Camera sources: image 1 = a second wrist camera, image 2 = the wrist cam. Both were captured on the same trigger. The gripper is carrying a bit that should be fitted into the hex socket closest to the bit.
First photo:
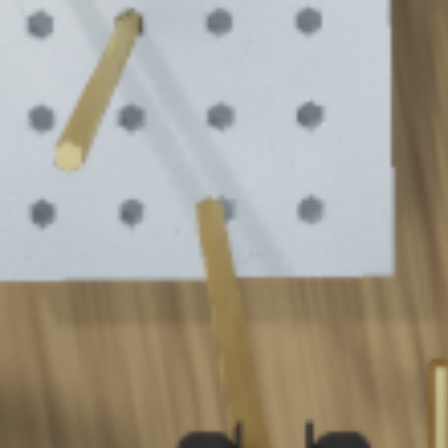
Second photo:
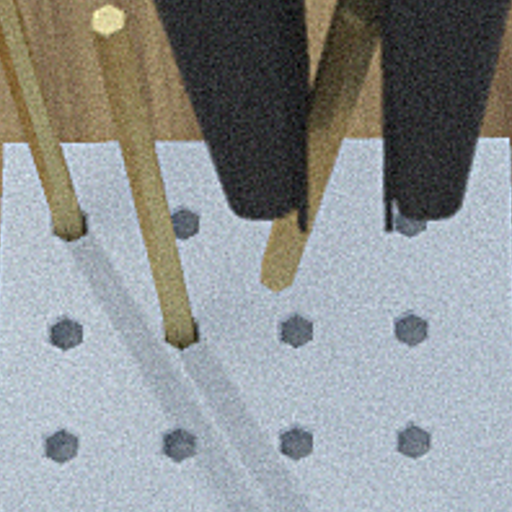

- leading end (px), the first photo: (208, 208)
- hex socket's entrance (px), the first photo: (220, 117)
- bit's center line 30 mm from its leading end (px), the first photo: (246, 415)
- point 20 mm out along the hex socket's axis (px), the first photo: (213, 171)
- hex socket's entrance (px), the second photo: (296, 442)
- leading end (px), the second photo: (276, 275)
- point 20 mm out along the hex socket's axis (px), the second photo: (284, 351)
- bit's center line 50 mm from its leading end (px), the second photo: (352, 36)
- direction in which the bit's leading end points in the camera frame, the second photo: [-0.16, 0.05, 0.99]
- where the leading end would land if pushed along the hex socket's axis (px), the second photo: (296, 437)
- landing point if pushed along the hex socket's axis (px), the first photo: (220, 113)

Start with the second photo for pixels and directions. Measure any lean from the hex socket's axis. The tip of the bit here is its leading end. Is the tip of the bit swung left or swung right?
It's swung left.

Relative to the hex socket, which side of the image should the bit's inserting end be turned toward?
Right

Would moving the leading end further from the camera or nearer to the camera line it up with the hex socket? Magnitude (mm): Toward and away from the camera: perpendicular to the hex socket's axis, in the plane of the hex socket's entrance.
nearer, 1 mm

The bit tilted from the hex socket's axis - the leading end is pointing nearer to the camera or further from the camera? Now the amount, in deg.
further, 14°

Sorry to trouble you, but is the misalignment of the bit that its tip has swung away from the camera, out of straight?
Yes
